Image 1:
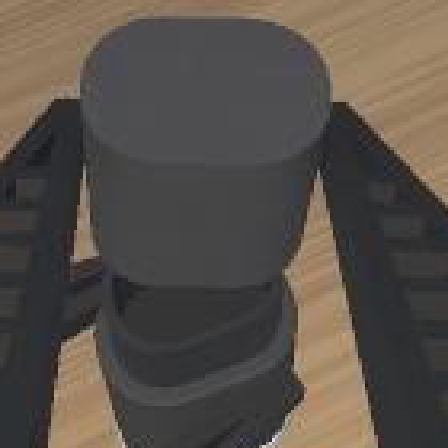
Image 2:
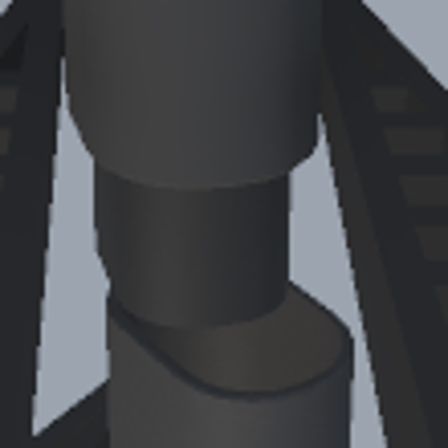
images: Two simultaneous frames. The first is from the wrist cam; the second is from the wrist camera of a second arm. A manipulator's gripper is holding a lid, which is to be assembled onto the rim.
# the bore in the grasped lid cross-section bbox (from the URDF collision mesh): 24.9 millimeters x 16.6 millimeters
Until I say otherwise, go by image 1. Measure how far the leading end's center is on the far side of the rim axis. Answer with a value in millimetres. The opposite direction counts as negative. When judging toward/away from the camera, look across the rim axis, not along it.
+5
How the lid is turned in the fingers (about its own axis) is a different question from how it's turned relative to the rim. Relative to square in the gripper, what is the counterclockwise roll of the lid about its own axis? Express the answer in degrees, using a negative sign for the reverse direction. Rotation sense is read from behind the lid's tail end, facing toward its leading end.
0
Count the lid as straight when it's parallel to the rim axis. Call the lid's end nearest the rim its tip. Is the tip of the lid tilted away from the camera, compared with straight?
No
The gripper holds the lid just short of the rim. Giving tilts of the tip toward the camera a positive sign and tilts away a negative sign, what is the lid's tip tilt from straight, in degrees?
+2°
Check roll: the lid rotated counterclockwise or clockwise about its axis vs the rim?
Clockwise
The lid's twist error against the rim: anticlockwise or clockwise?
The twist error is clockwise.
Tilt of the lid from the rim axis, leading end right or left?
Left
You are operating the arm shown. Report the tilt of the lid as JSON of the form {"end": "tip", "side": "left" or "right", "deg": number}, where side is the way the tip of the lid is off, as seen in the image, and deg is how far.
{"end": "tip", "side": "left", "deg": 4}
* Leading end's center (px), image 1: (196, 220)
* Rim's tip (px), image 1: (192, 282)
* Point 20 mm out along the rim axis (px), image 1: (186, 217)
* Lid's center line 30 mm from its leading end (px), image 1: (205, 93)
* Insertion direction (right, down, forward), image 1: [0.03, 0.49, 0.87]
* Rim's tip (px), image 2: (188, 263)
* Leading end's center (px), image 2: (227, 317)
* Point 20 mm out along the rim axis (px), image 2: (189, 443)
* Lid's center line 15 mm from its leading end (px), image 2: (226, 440)
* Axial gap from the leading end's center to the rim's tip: 8 mm
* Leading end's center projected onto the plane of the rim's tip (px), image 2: (227, 245)
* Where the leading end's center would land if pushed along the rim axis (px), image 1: (198, 245)
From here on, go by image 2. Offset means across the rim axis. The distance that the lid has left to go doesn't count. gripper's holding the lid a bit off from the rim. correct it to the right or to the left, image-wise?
to the left
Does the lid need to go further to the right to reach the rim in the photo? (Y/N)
N
